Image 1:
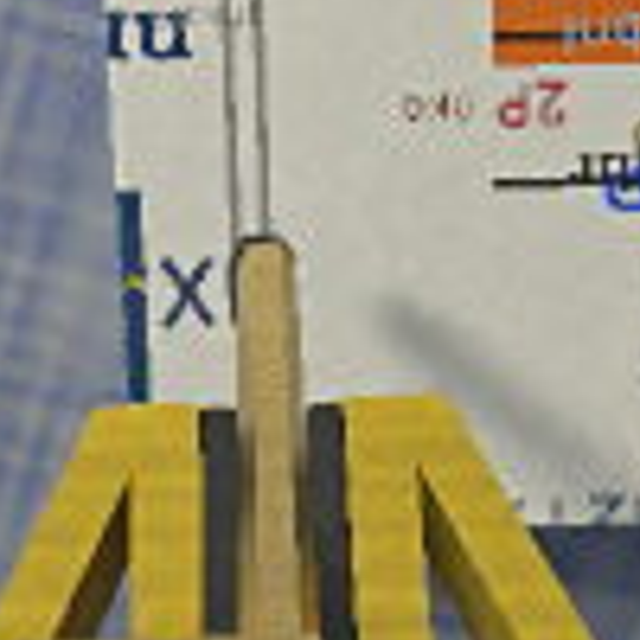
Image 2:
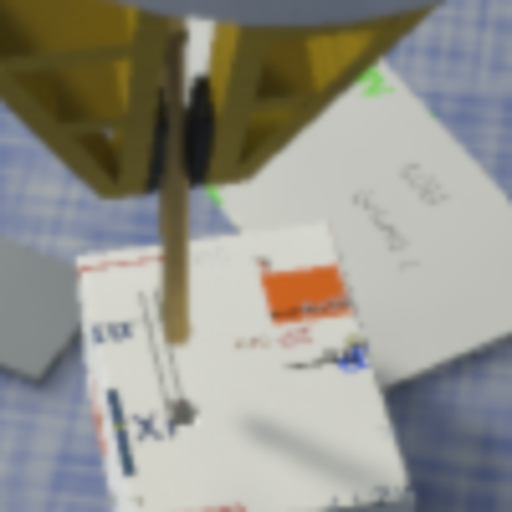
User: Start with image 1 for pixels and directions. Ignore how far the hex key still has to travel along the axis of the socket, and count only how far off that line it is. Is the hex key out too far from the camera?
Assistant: No
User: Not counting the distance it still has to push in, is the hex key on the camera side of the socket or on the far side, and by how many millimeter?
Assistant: On the camera side, 3.8 mm.
